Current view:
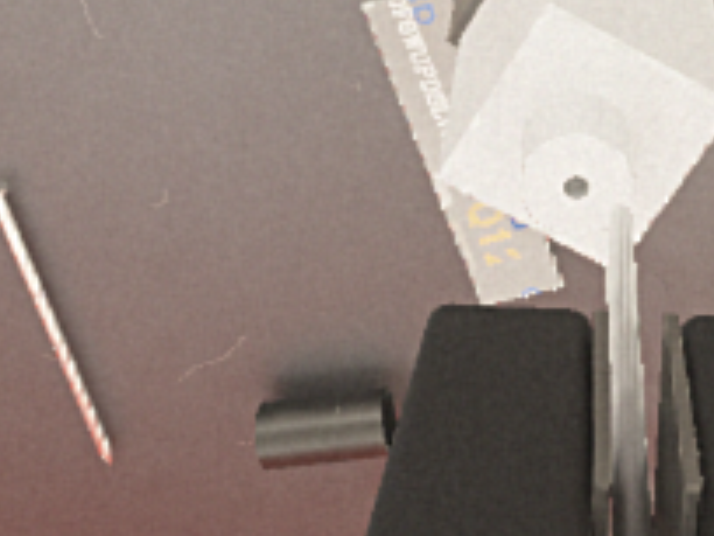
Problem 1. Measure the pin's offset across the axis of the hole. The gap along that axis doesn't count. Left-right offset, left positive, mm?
-5 mm
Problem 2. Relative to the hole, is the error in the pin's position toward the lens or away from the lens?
Toward the lens
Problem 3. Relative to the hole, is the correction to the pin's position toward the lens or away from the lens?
Away from the lens
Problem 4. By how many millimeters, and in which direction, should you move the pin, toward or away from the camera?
8 mm away from the camera
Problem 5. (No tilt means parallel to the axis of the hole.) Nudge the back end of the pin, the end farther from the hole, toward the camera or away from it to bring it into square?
Away from it
